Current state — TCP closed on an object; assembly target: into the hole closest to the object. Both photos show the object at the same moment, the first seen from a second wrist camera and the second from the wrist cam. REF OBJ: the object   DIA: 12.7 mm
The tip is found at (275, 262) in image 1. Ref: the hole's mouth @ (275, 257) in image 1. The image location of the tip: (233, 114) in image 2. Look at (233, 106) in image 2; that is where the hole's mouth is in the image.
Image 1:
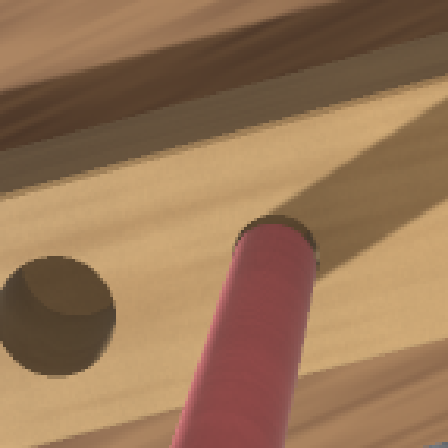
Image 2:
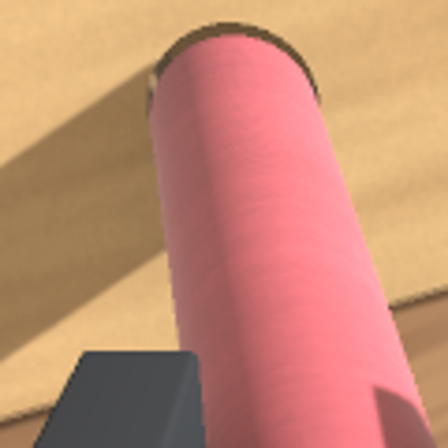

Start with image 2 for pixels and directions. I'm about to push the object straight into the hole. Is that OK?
No. Swing the object's rear end 5.7 deg left and 3.5 deg farther from the camera, pivoting on its tip. Then slide it straight in.
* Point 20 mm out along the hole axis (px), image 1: (274, 320)
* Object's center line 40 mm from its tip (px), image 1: (236, 416)
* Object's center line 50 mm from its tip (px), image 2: (288, 346)
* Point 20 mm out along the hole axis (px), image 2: (221, 195)
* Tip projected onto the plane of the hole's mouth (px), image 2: (234, 107)
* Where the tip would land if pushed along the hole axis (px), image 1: (275, 257)
